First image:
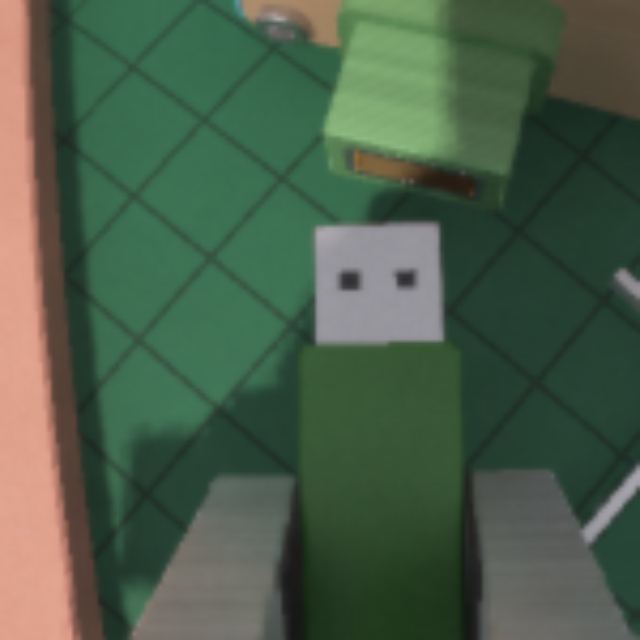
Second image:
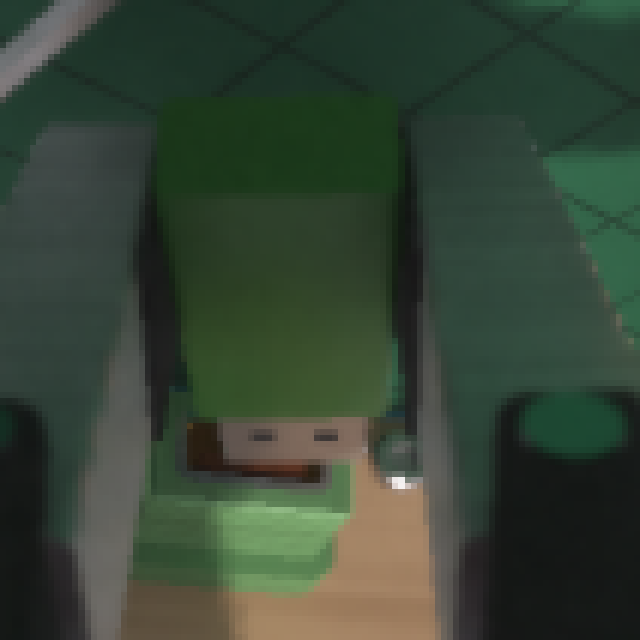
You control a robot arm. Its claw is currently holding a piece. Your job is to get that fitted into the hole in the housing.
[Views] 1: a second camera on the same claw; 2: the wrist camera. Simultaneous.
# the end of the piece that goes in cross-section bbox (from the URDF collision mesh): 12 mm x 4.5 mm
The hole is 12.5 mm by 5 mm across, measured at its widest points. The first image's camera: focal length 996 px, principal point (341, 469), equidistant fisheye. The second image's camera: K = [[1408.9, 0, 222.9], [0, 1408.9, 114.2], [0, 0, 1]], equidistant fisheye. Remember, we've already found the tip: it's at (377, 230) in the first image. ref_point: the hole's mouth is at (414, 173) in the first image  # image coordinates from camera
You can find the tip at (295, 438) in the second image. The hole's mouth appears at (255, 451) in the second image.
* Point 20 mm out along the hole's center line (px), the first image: (364, 361)
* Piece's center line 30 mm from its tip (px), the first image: (384, 540)
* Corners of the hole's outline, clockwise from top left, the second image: (188, 418), (322, 433), (321, 483), (185, 470)
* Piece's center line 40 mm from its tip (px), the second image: (280, 180)
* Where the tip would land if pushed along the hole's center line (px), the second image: (275, 467)
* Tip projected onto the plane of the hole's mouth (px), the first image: (395, 164)
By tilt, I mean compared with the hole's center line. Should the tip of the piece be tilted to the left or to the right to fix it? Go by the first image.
The tip should be tilted to the right.
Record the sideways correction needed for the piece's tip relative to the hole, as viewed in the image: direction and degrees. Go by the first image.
Right, 16°
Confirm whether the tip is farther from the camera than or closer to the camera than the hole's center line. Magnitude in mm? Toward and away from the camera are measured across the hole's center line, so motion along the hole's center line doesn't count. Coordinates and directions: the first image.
Closer, 1.2 mm
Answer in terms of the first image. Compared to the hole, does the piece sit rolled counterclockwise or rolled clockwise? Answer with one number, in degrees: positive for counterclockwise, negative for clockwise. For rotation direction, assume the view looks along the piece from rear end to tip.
1
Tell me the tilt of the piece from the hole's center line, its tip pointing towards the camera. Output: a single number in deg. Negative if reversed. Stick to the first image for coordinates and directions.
-1
